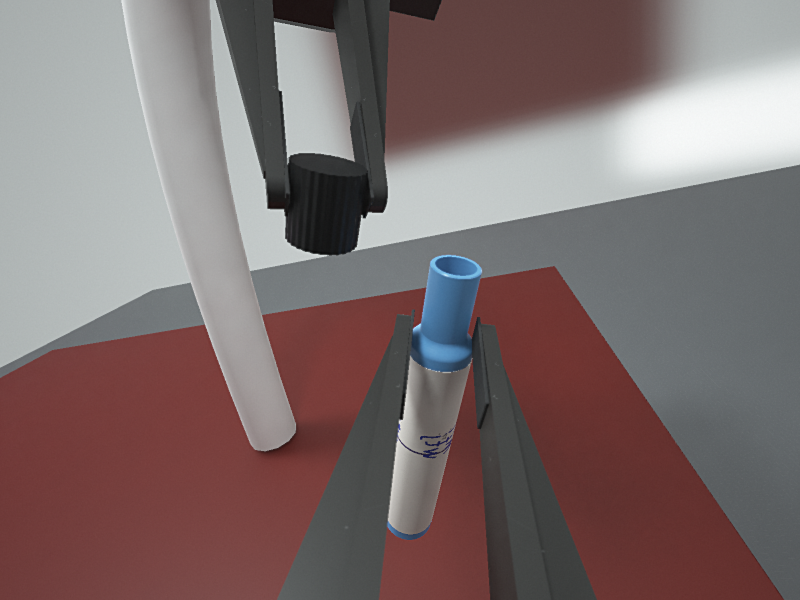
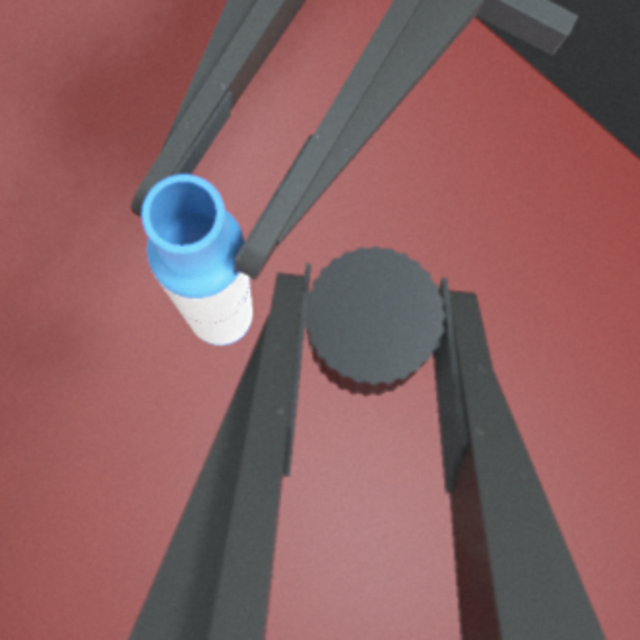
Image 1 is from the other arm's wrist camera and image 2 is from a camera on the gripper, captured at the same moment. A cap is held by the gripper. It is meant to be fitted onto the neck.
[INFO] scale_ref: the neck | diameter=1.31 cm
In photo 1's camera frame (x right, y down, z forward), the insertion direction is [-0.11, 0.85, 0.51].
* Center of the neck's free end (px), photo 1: (456, 265)
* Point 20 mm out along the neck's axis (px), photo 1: (471, 186)
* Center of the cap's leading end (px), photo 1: (321, 239)
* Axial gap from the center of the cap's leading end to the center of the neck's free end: 0.9 mm
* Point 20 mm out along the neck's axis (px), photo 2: (167, 172)
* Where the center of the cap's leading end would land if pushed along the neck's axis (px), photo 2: (366, 337)
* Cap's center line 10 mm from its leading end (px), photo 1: (325, 202)
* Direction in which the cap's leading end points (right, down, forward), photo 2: [0.03, 0.26, 0.96]
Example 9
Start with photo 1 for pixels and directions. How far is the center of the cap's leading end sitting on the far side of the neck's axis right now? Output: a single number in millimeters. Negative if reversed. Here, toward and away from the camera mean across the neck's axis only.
5.9
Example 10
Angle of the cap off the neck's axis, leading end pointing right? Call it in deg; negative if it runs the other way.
-5
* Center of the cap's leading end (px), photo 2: (367, 336)
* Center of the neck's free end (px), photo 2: (183, 213)
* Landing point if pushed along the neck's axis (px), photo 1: (321, 242)
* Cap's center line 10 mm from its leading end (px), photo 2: (370, 325)
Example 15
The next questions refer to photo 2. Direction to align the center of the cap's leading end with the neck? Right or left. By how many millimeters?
29.1 mm left
